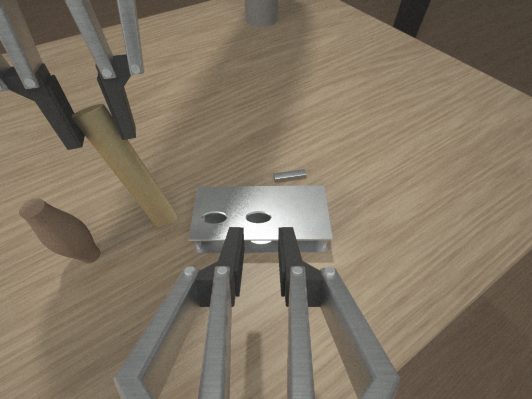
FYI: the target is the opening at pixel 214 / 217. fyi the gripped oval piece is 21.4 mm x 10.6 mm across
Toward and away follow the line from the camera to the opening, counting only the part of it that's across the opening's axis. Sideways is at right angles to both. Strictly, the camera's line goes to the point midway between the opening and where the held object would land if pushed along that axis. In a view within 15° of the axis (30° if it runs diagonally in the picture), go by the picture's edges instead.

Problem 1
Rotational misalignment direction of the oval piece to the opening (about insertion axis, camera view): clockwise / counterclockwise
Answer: counterclockwise
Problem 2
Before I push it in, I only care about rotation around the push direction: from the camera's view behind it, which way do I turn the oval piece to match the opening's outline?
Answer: Clockwise
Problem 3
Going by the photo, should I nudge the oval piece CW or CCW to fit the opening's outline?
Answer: Nudge it 19.7° CW.
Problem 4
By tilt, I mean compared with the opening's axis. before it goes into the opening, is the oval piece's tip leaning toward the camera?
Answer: yes
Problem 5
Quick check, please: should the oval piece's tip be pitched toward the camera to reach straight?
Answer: No
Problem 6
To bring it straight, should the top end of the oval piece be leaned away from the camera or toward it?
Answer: Lean it 15.4 degrees toward the camera.
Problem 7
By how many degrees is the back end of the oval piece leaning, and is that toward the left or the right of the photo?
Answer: 6.4°, toward the left.
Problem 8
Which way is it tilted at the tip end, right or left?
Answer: right
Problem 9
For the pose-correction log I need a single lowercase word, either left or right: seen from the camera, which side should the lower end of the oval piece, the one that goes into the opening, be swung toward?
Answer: left
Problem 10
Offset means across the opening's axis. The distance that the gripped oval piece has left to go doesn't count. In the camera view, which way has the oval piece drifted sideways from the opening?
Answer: To the left
